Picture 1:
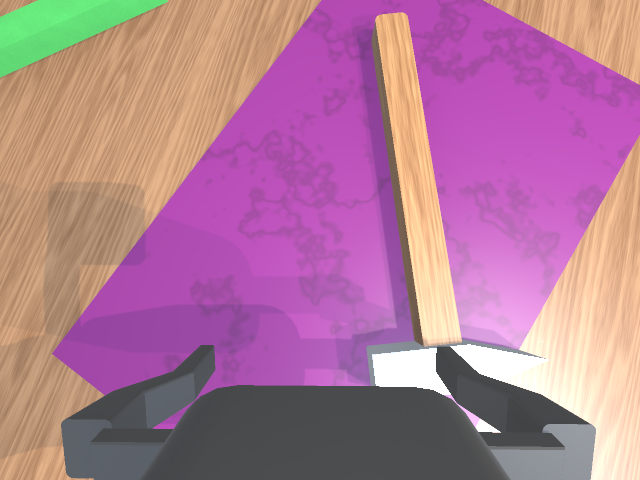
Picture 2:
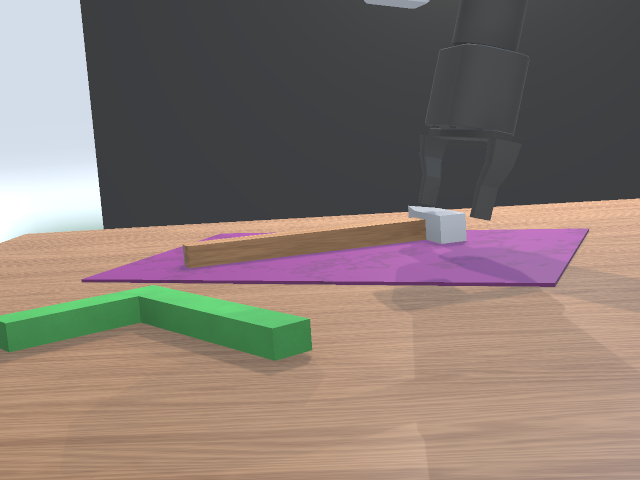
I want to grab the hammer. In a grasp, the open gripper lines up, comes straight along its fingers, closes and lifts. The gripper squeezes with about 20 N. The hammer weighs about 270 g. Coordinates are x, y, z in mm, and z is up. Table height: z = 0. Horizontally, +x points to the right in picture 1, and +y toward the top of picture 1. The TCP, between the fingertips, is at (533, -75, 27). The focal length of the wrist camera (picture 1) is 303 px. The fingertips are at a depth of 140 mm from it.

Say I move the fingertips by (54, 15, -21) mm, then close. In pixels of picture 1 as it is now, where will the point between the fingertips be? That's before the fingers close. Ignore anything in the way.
(425, 320)

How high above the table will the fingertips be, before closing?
6 mm

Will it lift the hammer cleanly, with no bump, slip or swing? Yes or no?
Yes
